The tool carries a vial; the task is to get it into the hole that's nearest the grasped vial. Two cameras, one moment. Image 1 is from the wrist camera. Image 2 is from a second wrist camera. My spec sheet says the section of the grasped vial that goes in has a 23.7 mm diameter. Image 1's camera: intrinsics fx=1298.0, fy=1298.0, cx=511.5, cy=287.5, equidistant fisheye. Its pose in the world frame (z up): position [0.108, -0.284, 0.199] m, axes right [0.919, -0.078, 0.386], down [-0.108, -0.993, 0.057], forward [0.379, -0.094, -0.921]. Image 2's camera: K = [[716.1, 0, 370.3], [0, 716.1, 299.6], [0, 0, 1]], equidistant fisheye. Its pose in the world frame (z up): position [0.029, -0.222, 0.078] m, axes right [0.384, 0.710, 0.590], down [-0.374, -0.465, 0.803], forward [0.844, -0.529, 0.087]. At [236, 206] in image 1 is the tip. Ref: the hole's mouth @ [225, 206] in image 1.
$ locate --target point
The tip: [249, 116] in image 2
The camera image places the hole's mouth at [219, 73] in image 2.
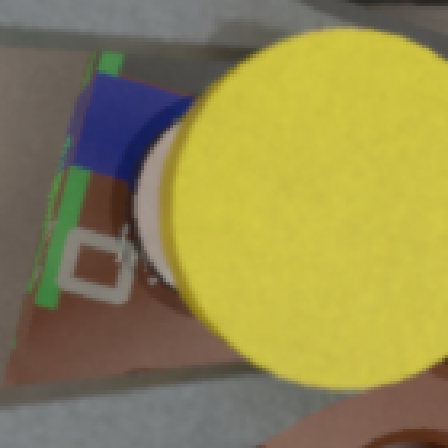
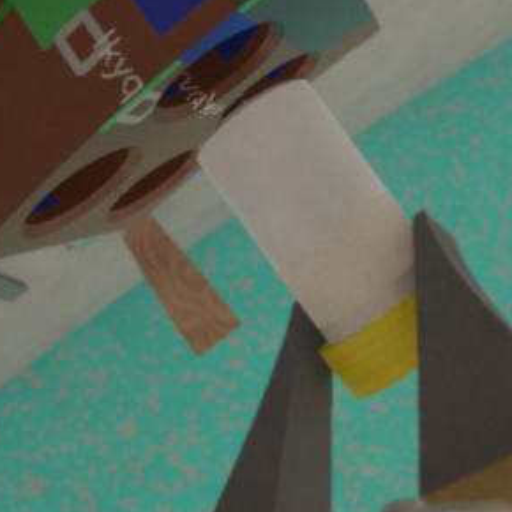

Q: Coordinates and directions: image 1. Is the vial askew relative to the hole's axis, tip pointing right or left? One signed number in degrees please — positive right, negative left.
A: 0.1

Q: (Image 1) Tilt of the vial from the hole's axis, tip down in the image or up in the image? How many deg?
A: 0.5° up

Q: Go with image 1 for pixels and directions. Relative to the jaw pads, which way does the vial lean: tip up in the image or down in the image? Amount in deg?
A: 0.7° up

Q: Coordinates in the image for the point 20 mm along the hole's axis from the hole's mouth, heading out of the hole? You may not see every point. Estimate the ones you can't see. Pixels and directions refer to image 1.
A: [258, 205]

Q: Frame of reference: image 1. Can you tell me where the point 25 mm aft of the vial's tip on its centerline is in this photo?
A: [283, 207]

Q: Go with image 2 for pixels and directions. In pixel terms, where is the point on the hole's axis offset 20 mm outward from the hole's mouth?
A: [284, 161]

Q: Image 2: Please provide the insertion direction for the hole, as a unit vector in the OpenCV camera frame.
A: [-0.59, -0.80, -0.09]

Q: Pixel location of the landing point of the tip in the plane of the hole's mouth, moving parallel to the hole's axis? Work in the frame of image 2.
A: [217, 73]

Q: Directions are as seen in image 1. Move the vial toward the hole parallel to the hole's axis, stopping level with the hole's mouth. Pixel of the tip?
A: [221, 206]
